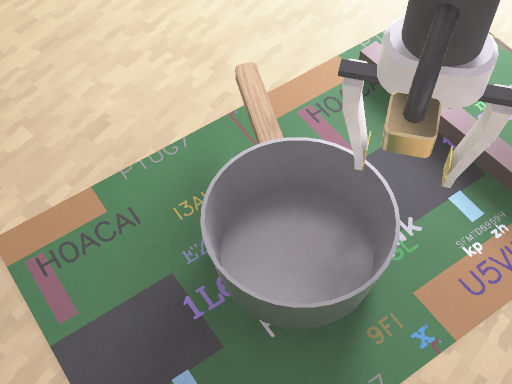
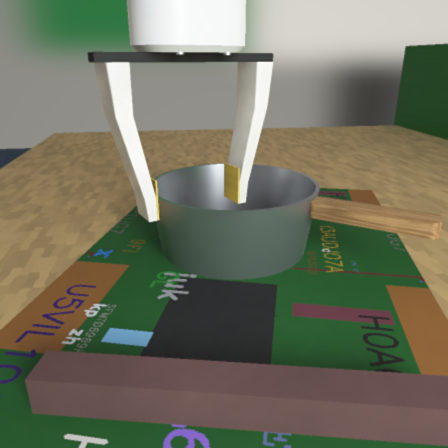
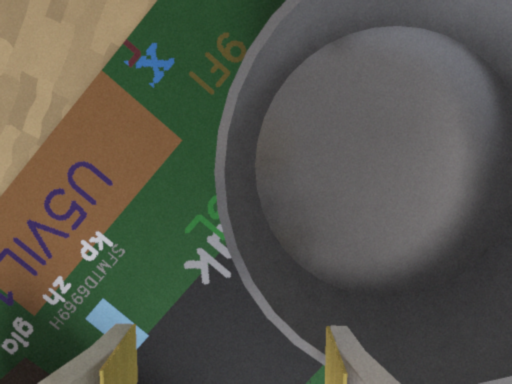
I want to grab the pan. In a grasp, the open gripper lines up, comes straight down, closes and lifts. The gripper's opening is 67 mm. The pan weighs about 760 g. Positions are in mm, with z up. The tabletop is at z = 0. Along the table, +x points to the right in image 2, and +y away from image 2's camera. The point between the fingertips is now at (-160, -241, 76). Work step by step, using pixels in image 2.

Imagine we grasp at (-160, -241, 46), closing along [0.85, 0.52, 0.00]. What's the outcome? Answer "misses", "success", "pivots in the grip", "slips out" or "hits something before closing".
Open fingertips: (156, 252) and (230, 234)
Their height above the table: 46 mm
Way in: a finger hits the pan at (236, 211).
Answer: hits something before closing
